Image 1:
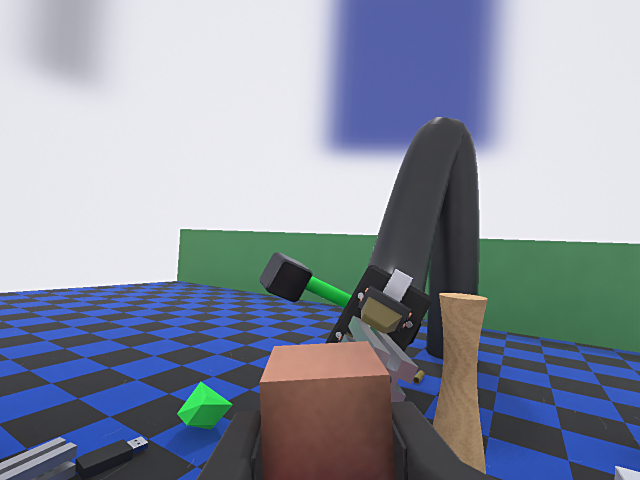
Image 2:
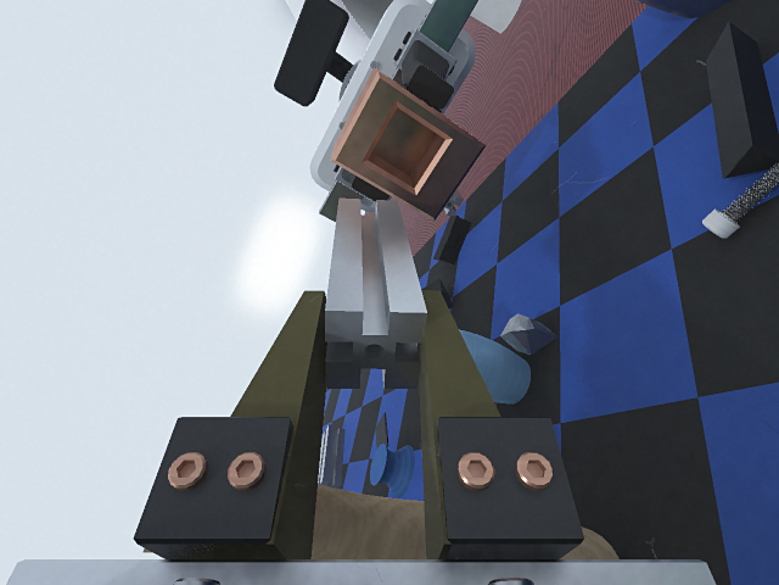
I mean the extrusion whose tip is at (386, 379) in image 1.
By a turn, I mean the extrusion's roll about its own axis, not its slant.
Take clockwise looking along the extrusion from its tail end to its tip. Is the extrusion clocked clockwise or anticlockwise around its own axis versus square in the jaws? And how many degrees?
Clockwise, 4°
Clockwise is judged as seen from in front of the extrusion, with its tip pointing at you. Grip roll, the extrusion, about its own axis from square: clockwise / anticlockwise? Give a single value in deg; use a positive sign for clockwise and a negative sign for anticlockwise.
-4
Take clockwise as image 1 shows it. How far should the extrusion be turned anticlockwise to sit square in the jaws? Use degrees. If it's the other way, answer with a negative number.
-4
